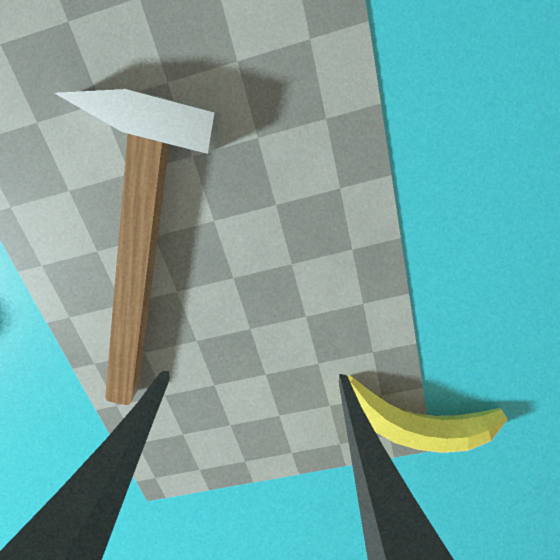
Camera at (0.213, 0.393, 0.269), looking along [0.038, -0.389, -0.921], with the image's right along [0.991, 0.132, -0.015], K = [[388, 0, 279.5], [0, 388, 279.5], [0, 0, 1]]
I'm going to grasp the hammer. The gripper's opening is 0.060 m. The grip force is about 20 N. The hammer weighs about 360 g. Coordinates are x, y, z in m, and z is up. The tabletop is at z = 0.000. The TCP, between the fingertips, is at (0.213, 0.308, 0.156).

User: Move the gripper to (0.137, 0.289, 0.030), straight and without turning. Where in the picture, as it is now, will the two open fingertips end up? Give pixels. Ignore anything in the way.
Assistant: (107, 267) and (197, 268)

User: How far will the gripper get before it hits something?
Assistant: All the way

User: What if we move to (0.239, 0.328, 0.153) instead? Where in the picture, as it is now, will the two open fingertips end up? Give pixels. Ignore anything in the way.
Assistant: (248, 329) and (422, 332)

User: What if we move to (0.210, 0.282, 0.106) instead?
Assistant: (190, 353) and (310, 355)

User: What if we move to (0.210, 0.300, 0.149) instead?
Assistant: (168, 376) and (326, 379)

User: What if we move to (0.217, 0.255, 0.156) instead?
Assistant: (175, 480) and (323, 483)

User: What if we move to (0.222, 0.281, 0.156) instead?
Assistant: (192, 435) and (350, 438)

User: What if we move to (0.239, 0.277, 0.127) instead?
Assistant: (243, 397) and (374, 399)

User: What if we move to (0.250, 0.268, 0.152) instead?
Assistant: (262, 457) and (410, 461)

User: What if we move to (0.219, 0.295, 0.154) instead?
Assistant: (185, 398) and (346, 401)
